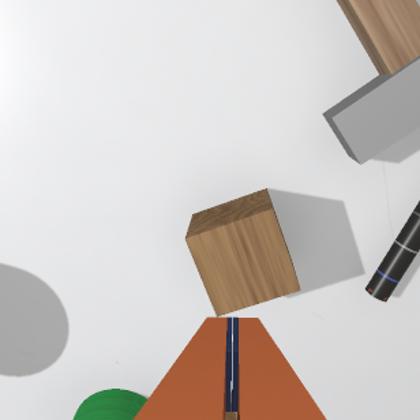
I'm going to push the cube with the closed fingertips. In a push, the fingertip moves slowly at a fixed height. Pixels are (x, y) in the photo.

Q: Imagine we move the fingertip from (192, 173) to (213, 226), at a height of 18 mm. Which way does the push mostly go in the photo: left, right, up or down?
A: down

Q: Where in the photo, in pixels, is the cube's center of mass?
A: (243, 249)

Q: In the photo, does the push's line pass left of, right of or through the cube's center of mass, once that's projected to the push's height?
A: Left of it

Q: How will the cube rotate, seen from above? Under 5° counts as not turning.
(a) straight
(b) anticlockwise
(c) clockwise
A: b
